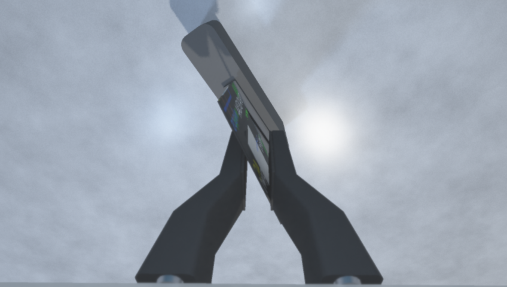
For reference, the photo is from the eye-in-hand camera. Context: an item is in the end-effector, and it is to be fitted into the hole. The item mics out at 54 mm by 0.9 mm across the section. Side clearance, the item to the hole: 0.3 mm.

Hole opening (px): (254, 121)
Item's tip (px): (249, 117)
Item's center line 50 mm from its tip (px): (251, 139)
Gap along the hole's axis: 6.4 mm
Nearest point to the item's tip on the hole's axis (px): (254, 125)
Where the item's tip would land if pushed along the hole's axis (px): (250, 114)
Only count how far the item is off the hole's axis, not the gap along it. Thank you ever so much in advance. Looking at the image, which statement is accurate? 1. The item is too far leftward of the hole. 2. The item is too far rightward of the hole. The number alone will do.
1
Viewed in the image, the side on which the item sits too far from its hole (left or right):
Left
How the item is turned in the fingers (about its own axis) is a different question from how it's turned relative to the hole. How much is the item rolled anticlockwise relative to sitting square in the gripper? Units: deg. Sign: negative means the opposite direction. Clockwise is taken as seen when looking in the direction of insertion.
25
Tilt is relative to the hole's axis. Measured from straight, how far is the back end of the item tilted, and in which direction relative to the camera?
10°, toward the camera
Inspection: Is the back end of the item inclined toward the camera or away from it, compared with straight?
The back end is inclined 10° toward the camera.
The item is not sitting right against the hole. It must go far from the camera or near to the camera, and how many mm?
Far from the camera, by 5.6 mm.
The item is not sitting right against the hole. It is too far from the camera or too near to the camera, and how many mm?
Too near to the camera, by 5.6 mm.
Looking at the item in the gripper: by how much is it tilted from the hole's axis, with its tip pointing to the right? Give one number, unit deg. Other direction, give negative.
-1
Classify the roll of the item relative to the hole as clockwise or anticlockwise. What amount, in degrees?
Clockwise, 7°
